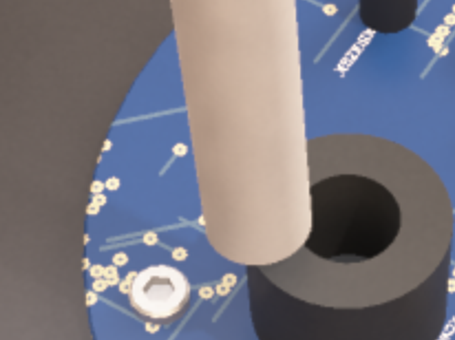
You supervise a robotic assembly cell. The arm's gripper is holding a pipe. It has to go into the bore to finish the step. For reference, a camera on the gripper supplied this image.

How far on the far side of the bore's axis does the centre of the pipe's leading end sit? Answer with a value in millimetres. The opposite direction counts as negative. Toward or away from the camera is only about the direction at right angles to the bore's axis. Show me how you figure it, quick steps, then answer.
Bottom at (258, 222), bore at (347, 218)
Gap along the axis ≈ 2.8 mm
Pushed straight in, it lands at (259, 238)
Its miss has a component of 16.5 px closer to the camera
Scale that way ≈ 8.67 px/mm
Offset = 16.5 / 8.67 = 1.9 mm
Answer: -1.9
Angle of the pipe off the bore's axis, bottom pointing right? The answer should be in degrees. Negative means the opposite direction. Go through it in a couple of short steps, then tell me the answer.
Bottom at (258, 222)
20 mm back along its center line: (242, 79)
If it were straight, that would be at (247, 91)
The difference has a component of 5.5 px left
At about 11.66 px/mm, that's 5.5 / 11.66 = 0.5 mm
Its tail end leans asin(0.5 / 20) = 1° that way, so its bottom points right
Answer: 1
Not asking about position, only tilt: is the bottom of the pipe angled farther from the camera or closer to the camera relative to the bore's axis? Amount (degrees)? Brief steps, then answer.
Bottom at (258, 222)
20 mm back along its center line: (242, 79)
If it were straight, that would be at (247, 91)
The difference has a component of 12.5 px farther from the camera
At about 9.25 px/mm, that's 12.5 / 9.25 = 1.4 mm
Its tail end leans asin(1.4 / 20) = 4° that way, so its bottom points closer to the camera
Answer: closer, 4°
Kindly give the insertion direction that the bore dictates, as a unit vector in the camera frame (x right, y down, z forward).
[0.05, 0.51, 0.86]
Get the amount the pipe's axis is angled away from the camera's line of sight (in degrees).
38°
